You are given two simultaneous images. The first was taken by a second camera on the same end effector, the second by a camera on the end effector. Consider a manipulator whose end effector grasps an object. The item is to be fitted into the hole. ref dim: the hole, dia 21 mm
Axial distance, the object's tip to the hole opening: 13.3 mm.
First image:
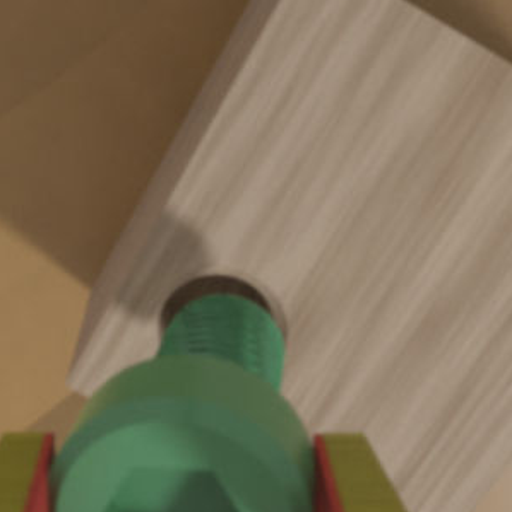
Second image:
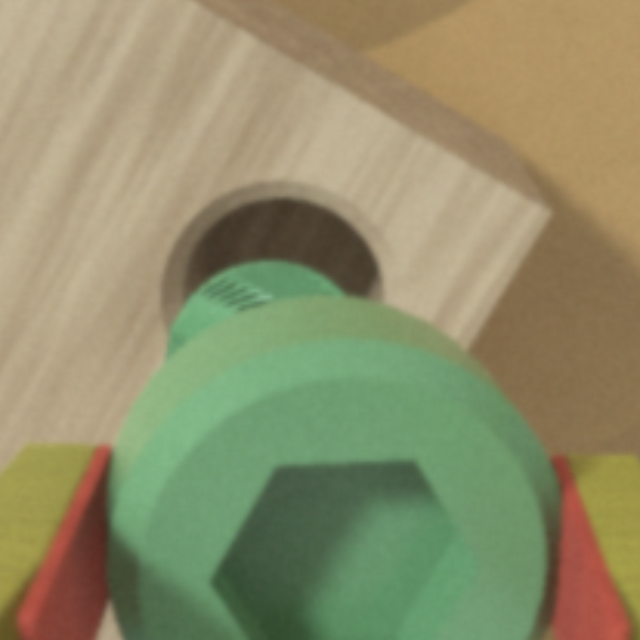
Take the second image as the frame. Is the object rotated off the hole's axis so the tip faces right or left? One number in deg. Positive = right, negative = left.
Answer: -8
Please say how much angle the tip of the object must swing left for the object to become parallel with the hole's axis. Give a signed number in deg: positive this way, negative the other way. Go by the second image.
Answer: -8
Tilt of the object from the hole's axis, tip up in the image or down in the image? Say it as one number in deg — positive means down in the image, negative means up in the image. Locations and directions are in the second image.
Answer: 0
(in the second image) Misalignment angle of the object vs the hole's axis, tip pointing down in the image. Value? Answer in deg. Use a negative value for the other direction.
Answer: 0
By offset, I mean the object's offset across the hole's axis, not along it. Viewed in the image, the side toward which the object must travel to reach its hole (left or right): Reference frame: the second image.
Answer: Right
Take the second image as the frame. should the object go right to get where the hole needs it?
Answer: yes
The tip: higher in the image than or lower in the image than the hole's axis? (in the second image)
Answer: lower
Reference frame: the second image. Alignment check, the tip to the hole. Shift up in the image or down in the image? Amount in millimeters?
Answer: 2.5 mm up
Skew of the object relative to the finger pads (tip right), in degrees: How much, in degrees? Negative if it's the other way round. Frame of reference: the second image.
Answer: -8
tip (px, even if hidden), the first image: (224, 349)
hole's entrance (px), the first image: (216, 334)
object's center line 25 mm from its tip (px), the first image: (205, 414)
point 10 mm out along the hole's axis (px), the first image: (218, 355)
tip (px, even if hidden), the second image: (268, 358)
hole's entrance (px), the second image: (282, 302)
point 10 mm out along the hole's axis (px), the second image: (278, 325)
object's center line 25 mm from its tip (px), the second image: (296, 436)
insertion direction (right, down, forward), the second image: [-0.03, -0.33, 0.94]
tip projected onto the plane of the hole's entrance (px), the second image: (274, 325)
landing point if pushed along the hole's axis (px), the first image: (221, 320)
